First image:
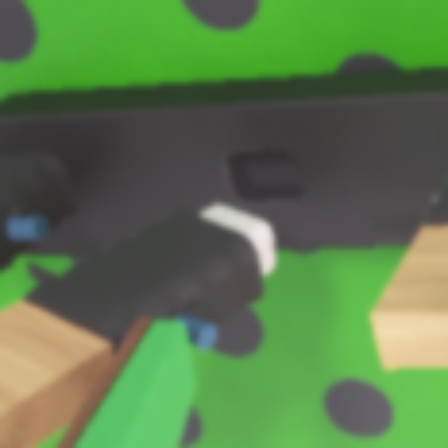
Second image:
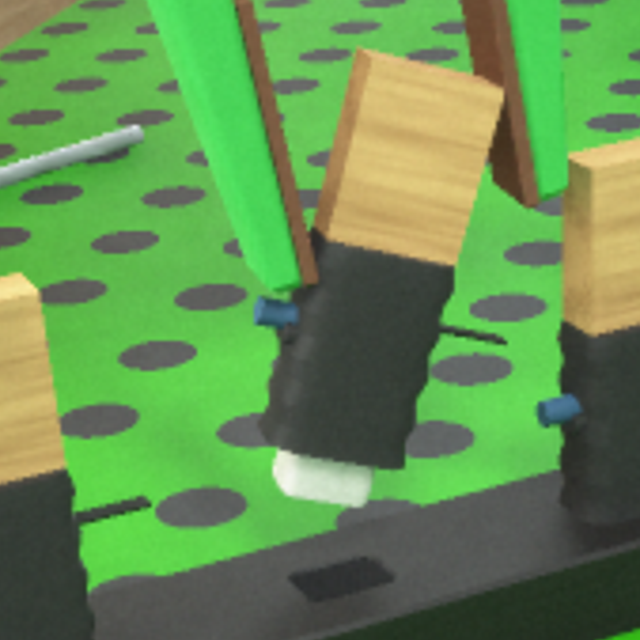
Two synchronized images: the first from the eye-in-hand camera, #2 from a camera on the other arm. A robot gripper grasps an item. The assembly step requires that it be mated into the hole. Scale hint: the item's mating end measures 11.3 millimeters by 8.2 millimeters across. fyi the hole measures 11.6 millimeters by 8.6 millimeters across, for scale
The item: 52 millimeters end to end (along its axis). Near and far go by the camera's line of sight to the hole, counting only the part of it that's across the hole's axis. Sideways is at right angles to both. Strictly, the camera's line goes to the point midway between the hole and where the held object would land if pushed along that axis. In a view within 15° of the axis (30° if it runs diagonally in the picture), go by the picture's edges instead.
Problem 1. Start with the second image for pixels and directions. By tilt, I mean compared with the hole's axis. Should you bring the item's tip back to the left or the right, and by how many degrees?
The right, 19°
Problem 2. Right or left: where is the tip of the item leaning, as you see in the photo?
left
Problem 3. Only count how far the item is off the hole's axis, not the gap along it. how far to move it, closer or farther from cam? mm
closer, 4 mm
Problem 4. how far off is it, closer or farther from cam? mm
farther, 4 mm
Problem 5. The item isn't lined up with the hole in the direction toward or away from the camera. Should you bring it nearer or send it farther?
Nearer
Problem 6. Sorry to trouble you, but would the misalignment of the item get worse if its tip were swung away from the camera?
No
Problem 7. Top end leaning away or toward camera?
away
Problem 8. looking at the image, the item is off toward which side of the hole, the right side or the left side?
the left side
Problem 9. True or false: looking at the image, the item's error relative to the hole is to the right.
False
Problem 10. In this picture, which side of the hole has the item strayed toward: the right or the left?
It has strayed toward the left.
